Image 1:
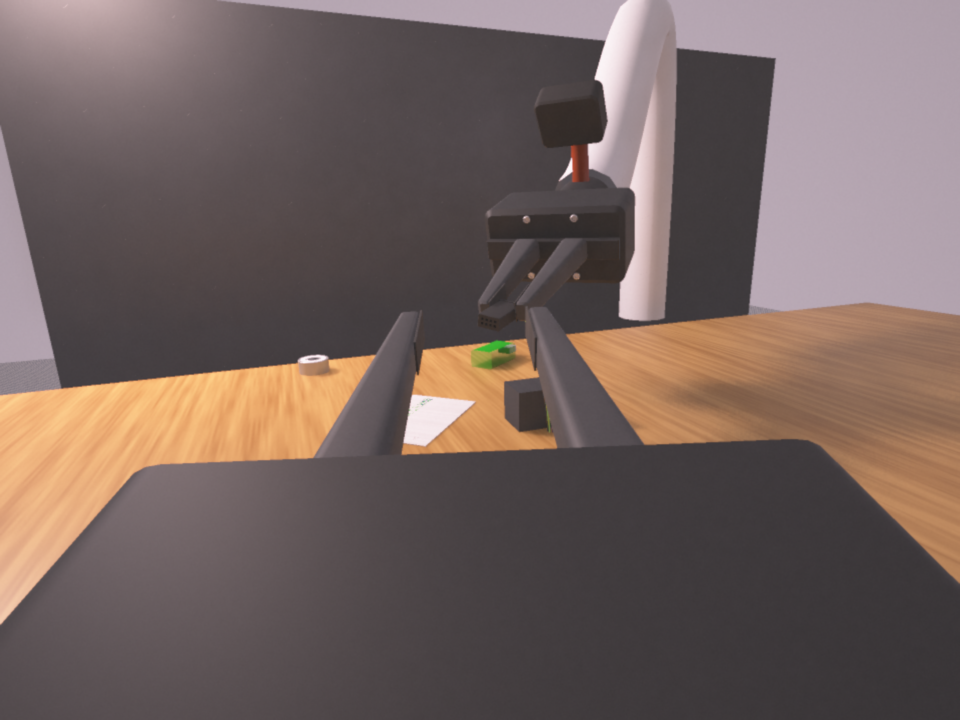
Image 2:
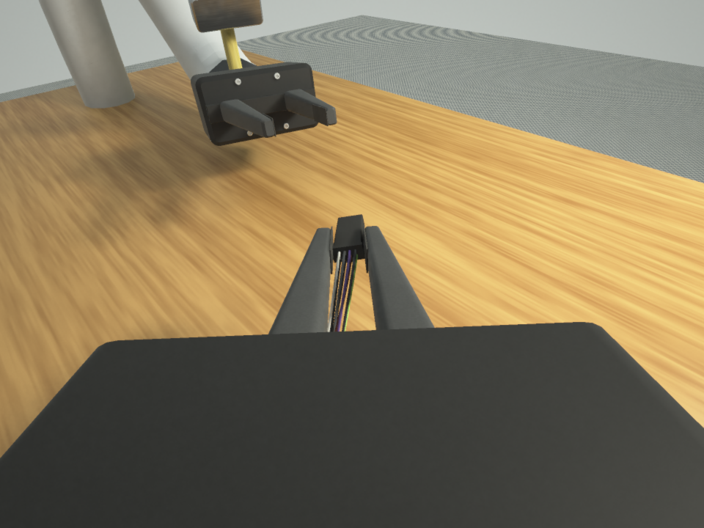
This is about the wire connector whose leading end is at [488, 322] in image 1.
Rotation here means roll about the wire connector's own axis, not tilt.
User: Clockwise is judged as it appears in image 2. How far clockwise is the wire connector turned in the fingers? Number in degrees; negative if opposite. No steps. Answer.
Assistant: -10
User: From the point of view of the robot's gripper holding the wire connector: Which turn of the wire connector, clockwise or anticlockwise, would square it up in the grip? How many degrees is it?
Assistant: clockwise, 10°
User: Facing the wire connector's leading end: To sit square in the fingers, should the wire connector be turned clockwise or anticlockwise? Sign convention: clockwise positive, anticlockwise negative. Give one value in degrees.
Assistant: -10
